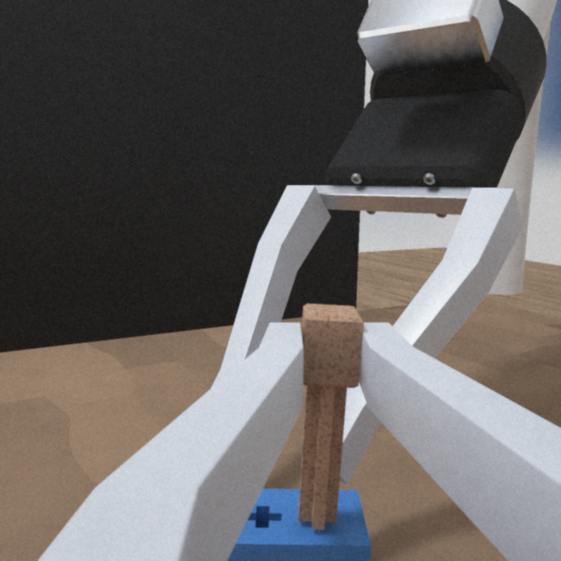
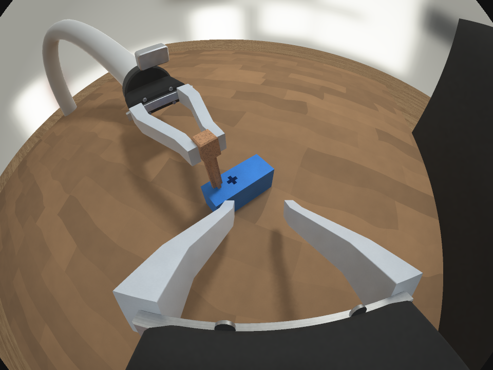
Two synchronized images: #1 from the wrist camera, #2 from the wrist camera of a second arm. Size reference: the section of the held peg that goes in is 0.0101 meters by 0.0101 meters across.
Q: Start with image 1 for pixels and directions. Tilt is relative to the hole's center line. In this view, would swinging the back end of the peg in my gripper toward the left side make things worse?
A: No
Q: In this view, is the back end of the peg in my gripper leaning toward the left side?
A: No
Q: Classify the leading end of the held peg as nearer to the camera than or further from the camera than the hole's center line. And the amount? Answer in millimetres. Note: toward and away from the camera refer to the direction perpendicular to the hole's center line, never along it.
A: Nearer, 2.7 mm
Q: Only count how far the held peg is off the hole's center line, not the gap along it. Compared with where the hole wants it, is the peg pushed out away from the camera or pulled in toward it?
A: Pulled in
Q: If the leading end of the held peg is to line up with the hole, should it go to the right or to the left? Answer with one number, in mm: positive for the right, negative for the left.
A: -14.8
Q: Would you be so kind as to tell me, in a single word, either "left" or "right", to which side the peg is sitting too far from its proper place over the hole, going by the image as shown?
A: right
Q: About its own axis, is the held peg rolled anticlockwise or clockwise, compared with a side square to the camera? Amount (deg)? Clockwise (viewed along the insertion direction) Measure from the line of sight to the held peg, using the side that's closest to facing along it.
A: Anticlockwise, 6 degrees
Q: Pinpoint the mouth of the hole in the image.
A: (262, 516)
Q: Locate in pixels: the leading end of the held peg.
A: (317, 519)
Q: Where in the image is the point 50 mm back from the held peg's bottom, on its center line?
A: (330, 339)
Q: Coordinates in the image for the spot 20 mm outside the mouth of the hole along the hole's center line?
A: (263, 448)
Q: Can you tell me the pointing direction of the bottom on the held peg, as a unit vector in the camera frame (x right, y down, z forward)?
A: [-0.06, 0.98, 0.18]
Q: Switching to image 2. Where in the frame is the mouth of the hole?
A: (232, 180)
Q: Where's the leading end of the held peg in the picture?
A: (217, 184)
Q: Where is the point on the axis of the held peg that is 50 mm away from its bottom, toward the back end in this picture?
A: (206, 144)
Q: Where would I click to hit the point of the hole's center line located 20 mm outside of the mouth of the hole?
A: (230, 165)
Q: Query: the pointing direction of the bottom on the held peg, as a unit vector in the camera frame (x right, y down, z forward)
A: [0.05, 0.56, 0.82]
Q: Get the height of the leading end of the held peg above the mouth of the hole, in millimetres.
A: 1.5 mm
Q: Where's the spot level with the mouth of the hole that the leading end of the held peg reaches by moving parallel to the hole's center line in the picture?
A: (217, 185)
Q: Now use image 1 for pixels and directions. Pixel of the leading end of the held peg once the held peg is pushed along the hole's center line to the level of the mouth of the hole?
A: (316, 524)
